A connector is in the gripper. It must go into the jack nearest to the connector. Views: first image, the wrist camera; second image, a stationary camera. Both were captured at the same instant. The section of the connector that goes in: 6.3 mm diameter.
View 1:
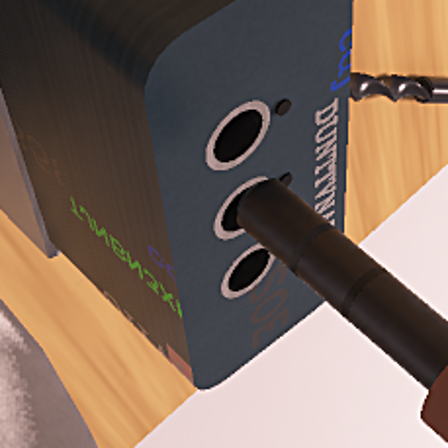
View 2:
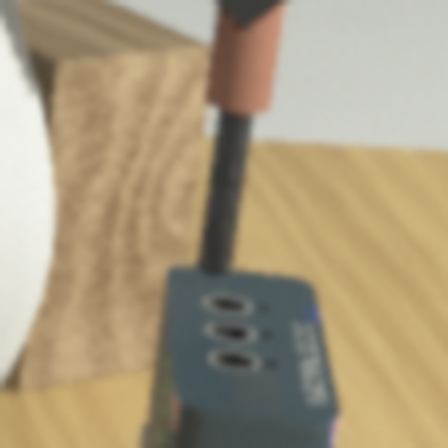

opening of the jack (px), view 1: (238, 136)
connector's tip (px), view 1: (254, 198)
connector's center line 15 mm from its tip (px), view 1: (353, 283)
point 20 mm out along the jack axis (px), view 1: (368, 251)
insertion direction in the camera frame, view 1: [-0.70, -0.64, 0.32]
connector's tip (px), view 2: (213, 272)
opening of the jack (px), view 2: (227, 305)
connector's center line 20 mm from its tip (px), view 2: (229, 161)
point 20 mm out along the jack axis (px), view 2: (243, 196)
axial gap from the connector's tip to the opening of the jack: 6 mm
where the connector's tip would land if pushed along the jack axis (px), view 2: (208, 306)
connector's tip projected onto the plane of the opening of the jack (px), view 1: (214, 162)

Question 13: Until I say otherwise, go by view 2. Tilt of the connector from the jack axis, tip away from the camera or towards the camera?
towards

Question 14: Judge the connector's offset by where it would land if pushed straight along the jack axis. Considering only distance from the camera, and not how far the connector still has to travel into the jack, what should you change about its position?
Move it farther from the camera

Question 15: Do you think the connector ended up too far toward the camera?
Yes

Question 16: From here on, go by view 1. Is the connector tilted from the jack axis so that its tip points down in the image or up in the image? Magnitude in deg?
1° down

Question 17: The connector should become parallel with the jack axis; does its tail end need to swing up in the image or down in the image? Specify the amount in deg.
1° down
